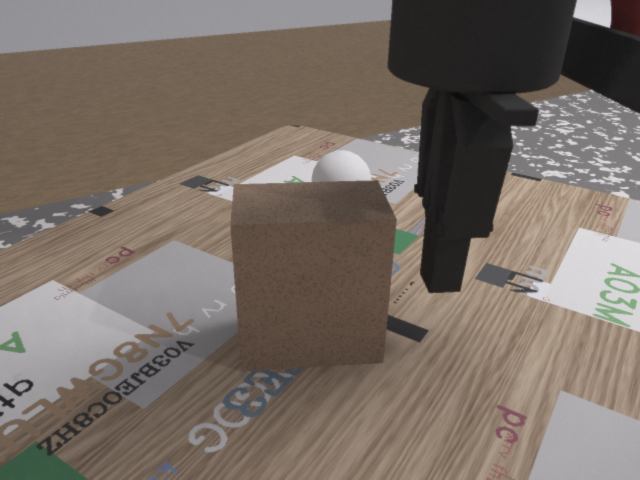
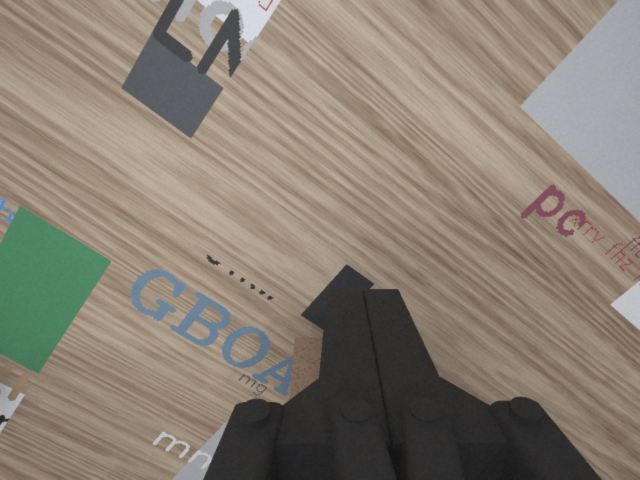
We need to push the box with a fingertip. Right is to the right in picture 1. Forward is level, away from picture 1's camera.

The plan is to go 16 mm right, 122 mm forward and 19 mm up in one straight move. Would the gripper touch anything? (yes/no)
no
